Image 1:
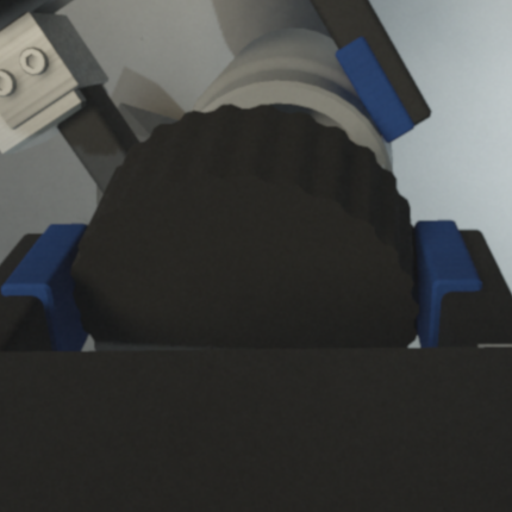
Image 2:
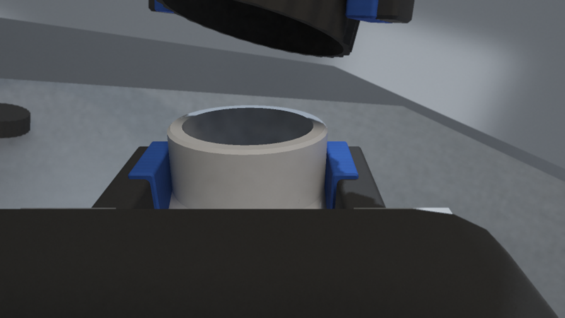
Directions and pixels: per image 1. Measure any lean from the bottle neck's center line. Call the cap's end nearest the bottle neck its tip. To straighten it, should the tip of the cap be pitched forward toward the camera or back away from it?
The tip should be pitched back away from the camera.
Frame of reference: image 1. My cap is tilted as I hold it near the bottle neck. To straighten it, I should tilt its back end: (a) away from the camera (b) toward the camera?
b
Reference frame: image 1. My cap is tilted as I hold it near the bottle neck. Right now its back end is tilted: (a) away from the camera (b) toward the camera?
a
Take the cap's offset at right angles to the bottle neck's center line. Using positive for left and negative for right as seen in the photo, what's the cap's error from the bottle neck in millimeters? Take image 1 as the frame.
+2.6 mm
